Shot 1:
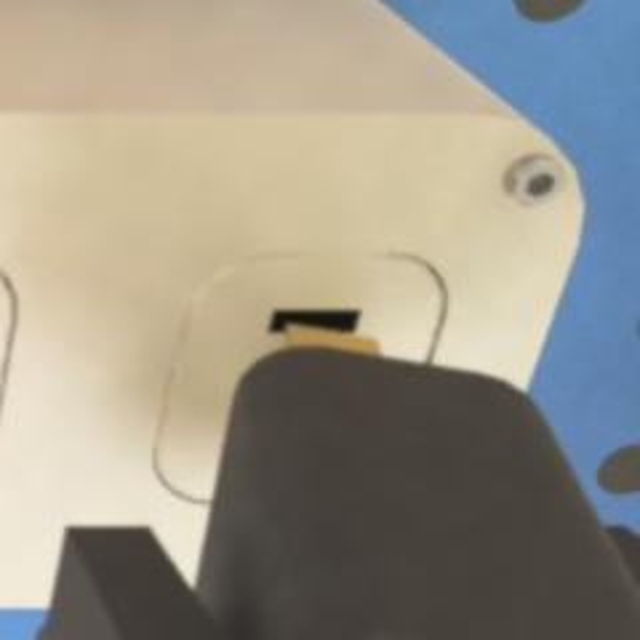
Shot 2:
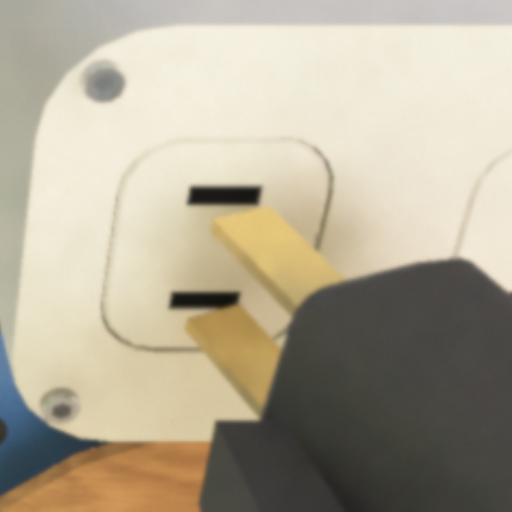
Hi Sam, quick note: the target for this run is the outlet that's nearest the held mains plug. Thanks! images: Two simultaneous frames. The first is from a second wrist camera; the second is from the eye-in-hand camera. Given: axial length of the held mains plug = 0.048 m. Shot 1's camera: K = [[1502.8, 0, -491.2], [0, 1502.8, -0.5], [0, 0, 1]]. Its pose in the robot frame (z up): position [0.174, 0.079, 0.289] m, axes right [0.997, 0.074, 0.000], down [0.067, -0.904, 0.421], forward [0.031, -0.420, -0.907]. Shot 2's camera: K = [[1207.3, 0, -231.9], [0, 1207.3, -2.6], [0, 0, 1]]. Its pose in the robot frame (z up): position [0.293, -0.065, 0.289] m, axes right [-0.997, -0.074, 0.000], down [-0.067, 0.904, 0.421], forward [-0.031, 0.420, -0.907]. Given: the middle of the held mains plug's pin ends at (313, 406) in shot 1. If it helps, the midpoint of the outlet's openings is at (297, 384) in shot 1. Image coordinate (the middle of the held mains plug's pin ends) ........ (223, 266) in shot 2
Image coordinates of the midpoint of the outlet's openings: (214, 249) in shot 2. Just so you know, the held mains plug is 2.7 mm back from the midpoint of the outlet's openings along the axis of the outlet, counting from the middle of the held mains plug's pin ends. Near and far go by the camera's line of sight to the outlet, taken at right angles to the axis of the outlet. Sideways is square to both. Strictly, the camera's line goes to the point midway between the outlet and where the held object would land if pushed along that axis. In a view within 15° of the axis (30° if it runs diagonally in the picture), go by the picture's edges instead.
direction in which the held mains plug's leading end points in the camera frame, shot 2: [-0.31, -0.48, 0.82]
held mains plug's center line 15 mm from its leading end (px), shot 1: (348, 523)
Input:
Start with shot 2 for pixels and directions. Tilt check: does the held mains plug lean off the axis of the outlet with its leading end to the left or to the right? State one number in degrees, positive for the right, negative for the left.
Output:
-13
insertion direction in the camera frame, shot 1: [0.00, -0.42, 0.91]
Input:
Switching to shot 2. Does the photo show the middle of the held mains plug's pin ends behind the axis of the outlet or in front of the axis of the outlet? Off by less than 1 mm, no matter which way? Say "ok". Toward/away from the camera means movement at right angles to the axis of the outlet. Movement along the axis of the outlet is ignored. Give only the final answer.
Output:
ok
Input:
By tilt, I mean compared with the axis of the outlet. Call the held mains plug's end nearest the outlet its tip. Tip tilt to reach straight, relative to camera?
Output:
14° away from the camera.
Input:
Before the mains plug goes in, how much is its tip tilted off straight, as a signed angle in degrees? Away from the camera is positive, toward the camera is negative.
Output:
-14°
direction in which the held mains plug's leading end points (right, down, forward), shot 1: [0.31, -0.31, 0.90]
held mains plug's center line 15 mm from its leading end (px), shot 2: (330, 381)
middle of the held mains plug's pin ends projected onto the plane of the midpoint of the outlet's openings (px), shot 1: (297, 384)
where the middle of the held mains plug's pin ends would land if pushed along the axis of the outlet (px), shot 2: (214, 249)
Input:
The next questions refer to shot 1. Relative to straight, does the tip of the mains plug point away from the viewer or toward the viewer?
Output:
away
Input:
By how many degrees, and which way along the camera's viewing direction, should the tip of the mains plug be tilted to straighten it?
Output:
16° toward the camera
